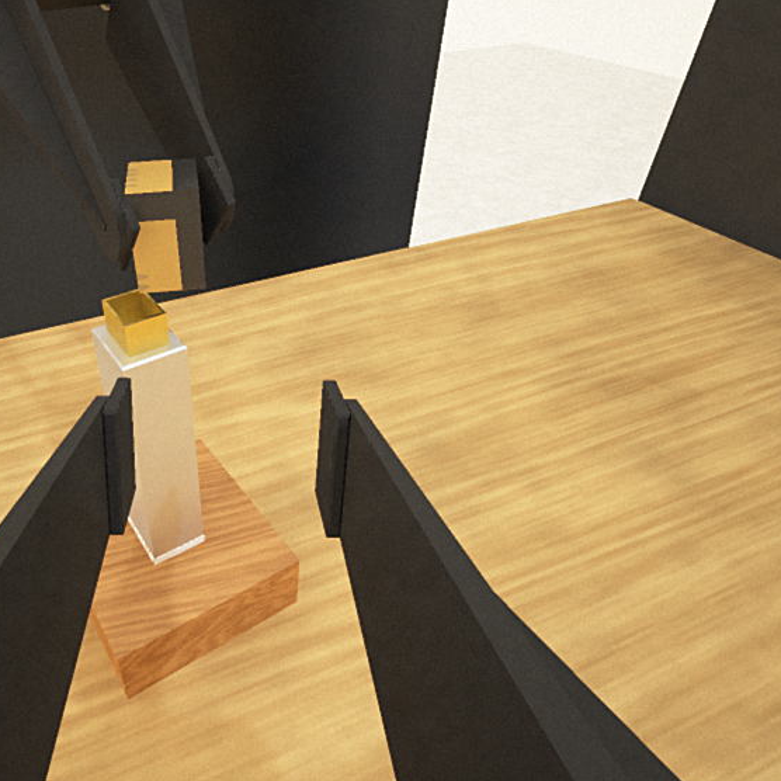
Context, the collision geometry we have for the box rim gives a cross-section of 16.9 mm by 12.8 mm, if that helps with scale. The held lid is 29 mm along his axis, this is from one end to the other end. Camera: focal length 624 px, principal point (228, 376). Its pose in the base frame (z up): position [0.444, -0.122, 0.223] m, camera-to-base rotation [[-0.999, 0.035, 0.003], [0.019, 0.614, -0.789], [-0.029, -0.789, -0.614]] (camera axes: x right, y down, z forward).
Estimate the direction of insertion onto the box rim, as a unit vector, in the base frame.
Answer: [0.00, 0.00, -1.00]
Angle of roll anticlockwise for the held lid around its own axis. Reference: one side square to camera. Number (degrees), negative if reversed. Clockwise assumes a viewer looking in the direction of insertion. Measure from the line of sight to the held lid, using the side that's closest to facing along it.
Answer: -2.4
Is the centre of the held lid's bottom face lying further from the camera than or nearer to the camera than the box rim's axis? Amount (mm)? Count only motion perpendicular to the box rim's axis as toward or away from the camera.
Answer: 7.4 mm further
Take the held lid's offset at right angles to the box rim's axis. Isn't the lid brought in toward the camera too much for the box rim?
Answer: No
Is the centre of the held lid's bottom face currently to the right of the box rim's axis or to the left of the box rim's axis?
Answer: right
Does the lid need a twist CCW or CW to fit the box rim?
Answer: It needs a 26.0° twist CCW.
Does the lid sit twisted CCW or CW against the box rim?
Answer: It sits twisted 26.0° CW.
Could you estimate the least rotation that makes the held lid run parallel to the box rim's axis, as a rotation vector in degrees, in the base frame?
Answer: [0, -1, 0]
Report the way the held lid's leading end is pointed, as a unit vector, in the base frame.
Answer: [-0.01, -0.01, -1.00]
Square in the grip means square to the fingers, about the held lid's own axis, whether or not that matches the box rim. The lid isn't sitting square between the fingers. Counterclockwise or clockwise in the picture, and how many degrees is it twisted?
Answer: Clockwise, 26.0°
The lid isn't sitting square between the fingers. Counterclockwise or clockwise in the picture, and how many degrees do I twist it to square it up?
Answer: Counterclockwise, 26.0°
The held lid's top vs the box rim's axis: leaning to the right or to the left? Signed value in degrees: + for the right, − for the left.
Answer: -0.7
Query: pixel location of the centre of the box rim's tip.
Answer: (133, 306)
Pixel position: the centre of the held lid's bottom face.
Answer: (172, 271)
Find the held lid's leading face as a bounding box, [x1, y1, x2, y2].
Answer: [139, 251, 205, 293]
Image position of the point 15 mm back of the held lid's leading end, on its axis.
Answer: (167, 223)
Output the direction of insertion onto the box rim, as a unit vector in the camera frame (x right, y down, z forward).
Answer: [0.03, 0.79, 0.61]
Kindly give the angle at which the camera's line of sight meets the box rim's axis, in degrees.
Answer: 59.2
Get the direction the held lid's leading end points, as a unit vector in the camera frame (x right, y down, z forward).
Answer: [0.04, 0.78, 0.62]
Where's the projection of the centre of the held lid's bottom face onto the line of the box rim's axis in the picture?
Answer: (130, 288)
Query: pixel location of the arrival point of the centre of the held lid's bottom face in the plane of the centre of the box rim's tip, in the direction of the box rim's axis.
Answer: (174, 289)
